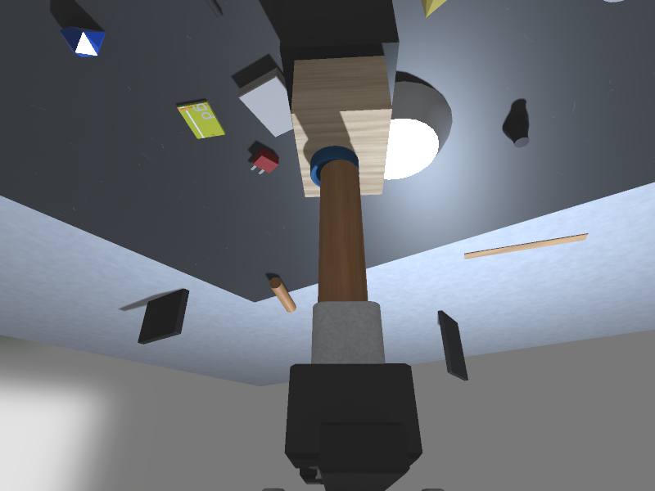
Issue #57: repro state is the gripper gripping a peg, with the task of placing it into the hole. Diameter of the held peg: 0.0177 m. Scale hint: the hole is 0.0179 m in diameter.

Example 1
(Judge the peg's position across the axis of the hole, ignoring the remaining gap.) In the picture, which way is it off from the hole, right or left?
right

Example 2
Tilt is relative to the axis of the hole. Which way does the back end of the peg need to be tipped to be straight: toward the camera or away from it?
The back end needs to be tipped away from the camera.

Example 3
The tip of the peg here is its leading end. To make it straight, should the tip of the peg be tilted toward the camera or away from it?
The tip should be tilted 7° toward the camera.

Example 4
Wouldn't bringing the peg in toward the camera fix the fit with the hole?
No

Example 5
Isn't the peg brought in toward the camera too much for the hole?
Yes
